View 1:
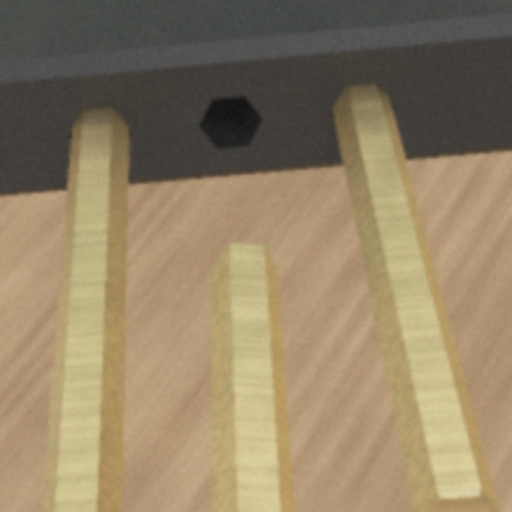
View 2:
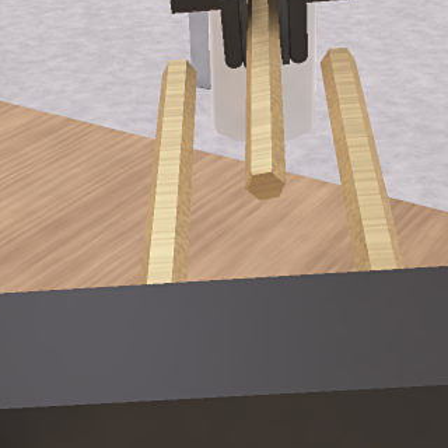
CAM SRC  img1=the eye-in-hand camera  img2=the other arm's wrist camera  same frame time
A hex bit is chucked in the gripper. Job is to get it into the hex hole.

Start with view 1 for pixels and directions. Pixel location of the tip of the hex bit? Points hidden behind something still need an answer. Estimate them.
(244, 266)
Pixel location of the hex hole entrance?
(230, 122)
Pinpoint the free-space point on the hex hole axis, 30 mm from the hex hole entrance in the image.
(248, 317)
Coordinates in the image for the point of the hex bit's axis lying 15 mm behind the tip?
(249, 386)
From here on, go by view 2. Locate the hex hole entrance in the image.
(273, 319)
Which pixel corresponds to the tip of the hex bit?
(265, 186)
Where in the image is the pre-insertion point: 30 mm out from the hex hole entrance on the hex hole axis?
(263, 154)
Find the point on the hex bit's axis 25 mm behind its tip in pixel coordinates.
(263, 83)
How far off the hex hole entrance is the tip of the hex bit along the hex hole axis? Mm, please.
23.2 mm
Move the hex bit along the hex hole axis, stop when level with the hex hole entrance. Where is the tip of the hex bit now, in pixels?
(273, 319)
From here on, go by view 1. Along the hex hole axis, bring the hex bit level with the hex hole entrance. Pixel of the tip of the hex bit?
(231, 123)
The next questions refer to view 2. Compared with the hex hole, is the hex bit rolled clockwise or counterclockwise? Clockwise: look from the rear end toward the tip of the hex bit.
clockwise
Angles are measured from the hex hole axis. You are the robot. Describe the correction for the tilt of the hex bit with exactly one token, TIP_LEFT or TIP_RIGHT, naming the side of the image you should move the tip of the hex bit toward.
TIP_RIGHT
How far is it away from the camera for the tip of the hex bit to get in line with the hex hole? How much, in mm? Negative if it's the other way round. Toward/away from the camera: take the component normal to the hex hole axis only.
0.0
